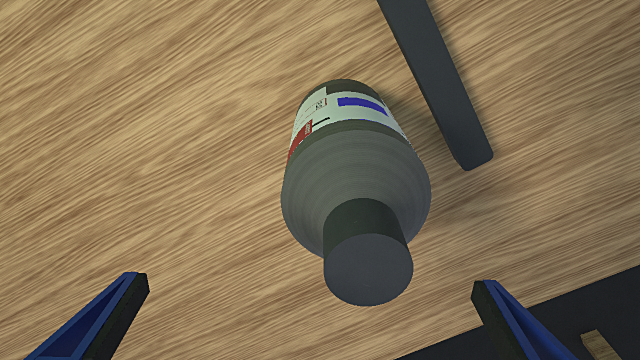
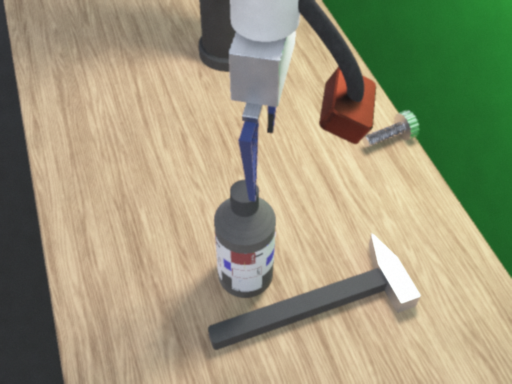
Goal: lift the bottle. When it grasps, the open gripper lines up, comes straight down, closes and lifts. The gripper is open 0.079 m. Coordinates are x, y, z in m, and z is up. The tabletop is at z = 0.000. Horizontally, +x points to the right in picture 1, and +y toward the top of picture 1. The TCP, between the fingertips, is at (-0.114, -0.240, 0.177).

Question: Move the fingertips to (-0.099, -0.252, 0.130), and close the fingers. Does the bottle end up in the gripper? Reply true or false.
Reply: true

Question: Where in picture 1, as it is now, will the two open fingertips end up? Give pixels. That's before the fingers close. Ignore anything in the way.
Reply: (246, 224) and (462, 229)

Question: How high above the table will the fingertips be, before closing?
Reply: 0.130 m

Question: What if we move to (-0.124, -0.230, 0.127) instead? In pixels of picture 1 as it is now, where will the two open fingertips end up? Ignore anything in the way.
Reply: (172, 165) and (398, 170)

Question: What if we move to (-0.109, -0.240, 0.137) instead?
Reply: (211, 205) and (447, 210)

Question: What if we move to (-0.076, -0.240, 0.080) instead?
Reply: (311, 146) and (479, 150)
